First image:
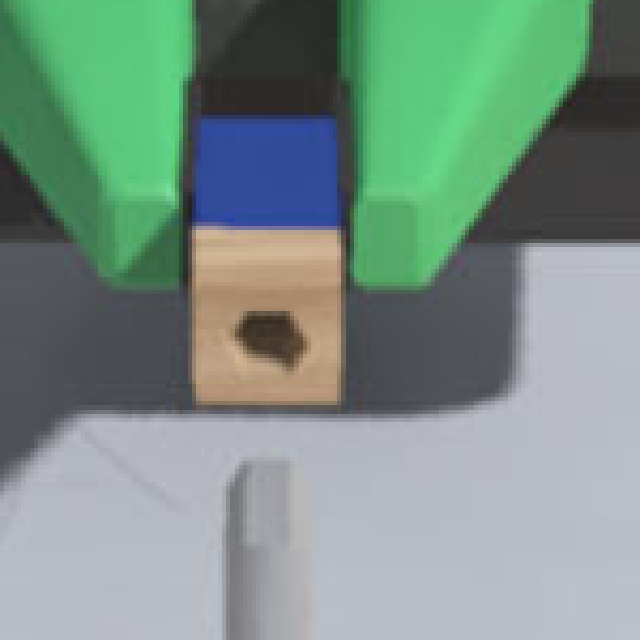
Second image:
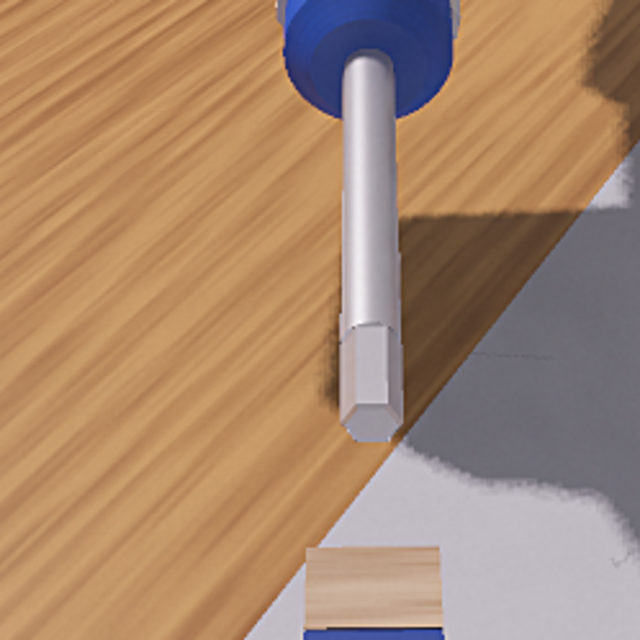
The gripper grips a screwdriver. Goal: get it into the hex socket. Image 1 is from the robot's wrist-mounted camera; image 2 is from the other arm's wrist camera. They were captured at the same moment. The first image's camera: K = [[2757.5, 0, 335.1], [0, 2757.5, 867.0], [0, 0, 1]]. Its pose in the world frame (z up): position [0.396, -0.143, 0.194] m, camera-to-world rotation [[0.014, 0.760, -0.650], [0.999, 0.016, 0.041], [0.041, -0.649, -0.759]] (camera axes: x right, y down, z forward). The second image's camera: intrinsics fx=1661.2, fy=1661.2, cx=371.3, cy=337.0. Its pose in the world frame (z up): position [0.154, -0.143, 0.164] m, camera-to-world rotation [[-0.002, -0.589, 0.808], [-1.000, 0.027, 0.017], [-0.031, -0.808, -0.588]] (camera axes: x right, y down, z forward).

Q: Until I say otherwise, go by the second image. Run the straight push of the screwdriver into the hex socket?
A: Yes. It's lined up and straight, so slide it straight in.
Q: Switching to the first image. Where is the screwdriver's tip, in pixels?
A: x=267, y=485
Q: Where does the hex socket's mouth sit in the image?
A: x=267, y=344
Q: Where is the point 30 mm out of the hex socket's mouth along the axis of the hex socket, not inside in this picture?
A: x=268, y=610
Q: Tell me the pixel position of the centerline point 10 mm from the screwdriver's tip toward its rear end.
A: x=268, y=579
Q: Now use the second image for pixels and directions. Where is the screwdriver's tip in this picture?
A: x=371, y=426
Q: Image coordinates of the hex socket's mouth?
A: x=373, y=585
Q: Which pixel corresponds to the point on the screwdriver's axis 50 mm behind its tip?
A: x=368, y=85
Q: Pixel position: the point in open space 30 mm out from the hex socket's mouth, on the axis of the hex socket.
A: x=371, y=320
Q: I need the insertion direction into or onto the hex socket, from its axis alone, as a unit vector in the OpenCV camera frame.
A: [0.01, 0.68, -0.73]
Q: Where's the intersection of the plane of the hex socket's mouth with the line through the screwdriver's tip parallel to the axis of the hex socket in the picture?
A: x=373, y=585
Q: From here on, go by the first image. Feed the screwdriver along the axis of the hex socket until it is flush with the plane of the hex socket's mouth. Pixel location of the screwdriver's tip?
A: x=267, y=344
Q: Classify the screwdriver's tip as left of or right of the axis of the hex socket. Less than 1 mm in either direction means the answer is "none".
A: none
